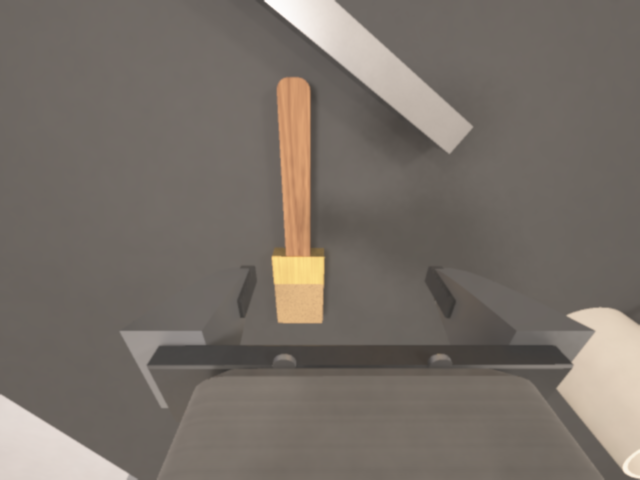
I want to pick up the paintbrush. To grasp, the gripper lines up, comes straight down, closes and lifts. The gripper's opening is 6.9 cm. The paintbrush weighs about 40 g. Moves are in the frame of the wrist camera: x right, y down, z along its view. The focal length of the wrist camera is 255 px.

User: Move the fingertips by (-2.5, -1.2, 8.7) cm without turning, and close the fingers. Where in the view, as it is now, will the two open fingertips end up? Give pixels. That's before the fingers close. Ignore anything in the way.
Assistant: (252, 241) and (344, 242)

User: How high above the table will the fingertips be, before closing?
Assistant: 0.8 cm

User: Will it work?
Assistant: Yes.
